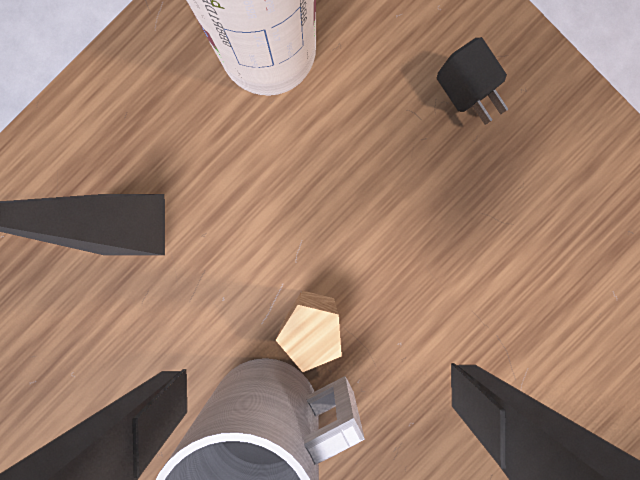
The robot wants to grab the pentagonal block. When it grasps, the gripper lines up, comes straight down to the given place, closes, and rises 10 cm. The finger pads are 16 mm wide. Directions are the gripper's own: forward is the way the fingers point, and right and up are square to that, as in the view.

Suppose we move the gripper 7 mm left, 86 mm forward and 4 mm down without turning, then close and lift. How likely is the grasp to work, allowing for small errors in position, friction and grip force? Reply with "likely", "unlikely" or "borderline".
likely

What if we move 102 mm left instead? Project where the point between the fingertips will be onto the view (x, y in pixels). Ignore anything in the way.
(33, 393)

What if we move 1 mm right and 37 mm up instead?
(321, 284)

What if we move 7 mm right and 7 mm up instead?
(338, 366)

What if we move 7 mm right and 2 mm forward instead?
(337, 383)

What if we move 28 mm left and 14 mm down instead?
(241, 428)

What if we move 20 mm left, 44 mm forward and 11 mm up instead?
(280, 322)
